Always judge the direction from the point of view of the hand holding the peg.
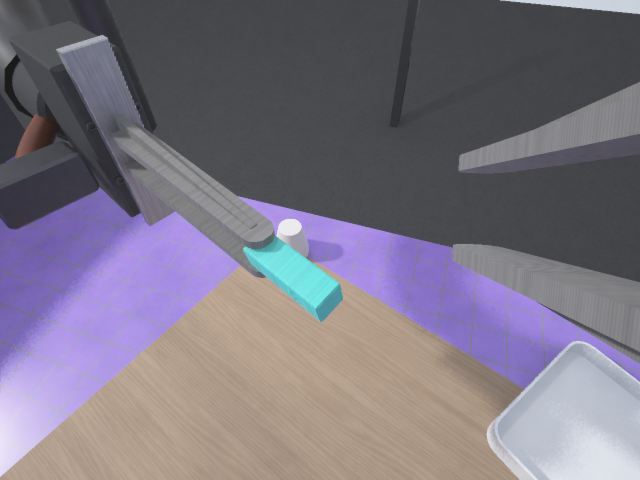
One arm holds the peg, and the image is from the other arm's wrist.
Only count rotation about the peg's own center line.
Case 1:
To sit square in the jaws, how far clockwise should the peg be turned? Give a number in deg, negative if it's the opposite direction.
-10
